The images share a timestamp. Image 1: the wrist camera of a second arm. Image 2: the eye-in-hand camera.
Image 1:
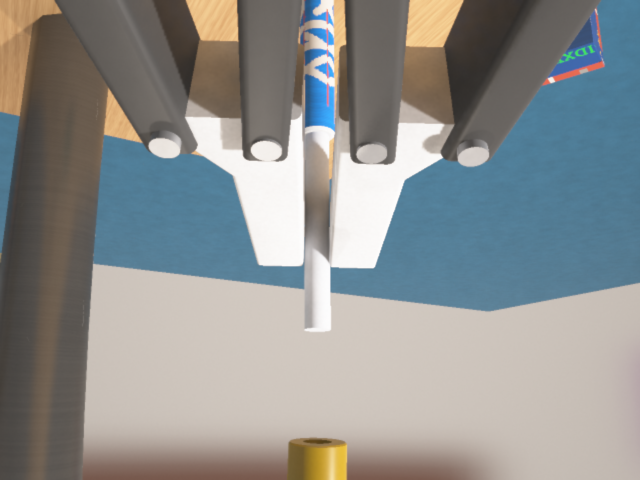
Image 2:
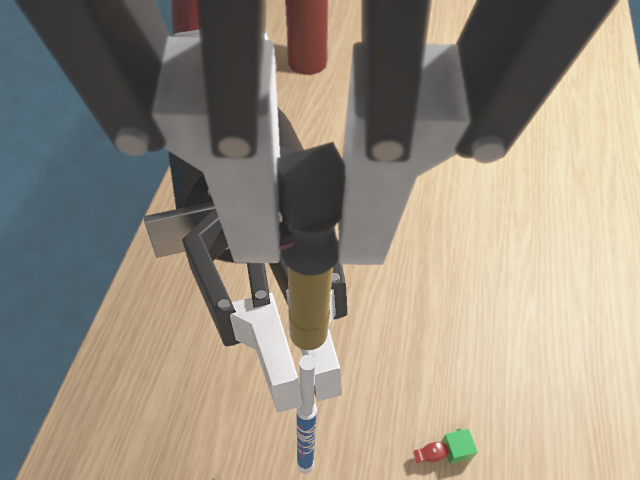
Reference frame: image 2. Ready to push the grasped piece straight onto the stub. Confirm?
No. Swing the grasped piece's back end 5° away from the camera, pivoting on its leading end. Then push it straight on.
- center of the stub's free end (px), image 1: [317, 329]
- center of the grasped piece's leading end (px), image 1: [317, 441]
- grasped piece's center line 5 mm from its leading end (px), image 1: [317, 468]
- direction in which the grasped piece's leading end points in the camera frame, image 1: [0.02, -0.98, 0.19]
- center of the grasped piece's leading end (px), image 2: [308, 332]
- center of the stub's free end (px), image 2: [307, 362]
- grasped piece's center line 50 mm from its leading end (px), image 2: [310, 249]
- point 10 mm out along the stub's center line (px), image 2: [307, 349]
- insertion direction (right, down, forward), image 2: [-0.03, 0.58, 0.81]
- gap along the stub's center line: 22 mm
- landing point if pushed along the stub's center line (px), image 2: [307, 362]
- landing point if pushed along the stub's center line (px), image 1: [317, 329]
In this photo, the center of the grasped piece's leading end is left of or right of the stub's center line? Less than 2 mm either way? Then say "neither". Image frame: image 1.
neither
